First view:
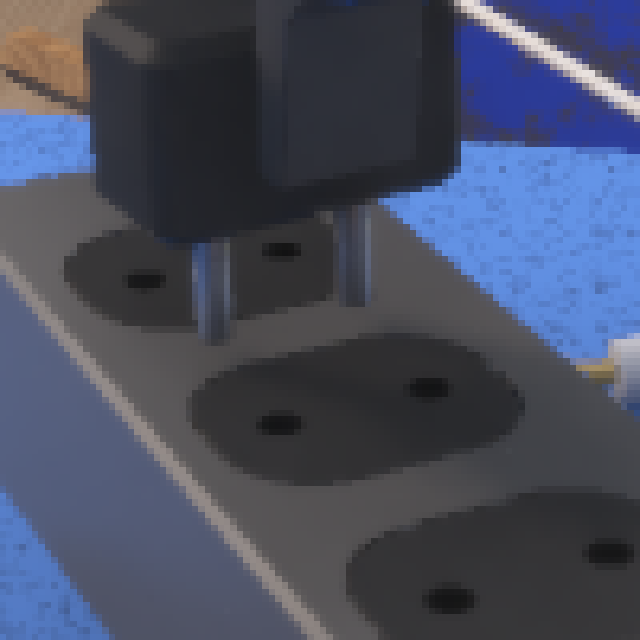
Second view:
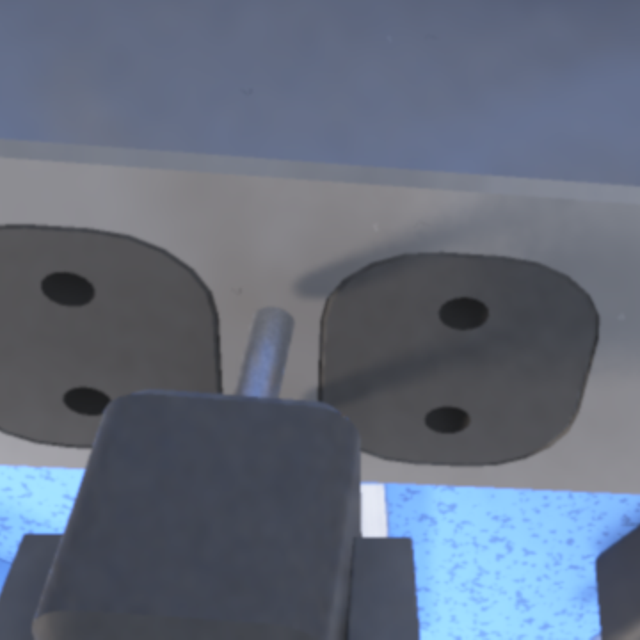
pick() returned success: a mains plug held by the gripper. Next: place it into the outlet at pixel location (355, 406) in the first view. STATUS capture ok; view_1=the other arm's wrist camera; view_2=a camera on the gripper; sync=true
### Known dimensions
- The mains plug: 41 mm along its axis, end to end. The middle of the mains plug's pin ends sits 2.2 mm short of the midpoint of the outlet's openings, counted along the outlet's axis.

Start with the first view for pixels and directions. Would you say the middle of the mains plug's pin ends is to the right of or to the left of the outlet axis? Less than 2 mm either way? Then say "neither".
Left
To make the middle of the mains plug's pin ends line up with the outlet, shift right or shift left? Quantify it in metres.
0.008 m right
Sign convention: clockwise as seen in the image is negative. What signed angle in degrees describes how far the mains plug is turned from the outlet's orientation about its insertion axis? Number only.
3
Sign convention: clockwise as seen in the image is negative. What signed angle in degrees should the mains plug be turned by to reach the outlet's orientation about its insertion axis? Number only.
-3
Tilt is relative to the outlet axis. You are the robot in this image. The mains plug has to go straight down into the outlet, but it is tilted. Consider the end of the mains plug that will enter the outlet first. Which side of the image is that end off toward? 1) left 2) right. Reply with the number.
2
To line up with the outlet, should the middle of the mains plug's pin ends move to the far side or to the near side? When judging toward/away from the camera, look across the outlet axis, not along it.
Near side
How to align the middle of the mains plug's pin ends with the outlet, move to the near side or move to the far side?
Near side
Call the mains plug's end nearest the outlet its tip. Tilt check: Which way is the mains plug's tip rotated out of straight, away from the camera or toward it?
The tip is rotated 3° toward the camera.
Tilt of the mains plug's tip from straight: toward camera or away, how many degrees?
Toward, 3°
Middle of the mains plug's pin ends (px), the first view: (286, 320)
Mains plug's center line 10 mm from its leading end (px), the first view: (282, 243)
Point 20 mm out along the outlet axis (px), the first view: (354, 249)
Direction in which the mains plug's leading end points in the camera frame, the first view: [0.00, 0.95, 0.32]
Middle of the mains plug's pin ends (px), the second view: (279, 374)
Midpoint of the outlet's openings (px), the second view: (455, 369)
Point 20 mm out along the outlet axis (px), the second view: (454, 527)
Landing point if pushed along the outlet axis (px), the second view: (281, 358)
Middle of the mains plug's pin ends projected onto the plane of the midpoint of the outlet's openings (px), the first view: (287, 336)
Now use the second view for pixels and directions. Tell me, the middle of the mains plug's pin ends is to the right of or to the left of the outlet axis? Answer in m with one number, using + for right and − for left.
-0.019
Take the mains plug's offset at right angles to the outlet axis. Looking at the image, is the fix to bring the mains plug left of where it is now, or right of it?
The fix is to bring it right.
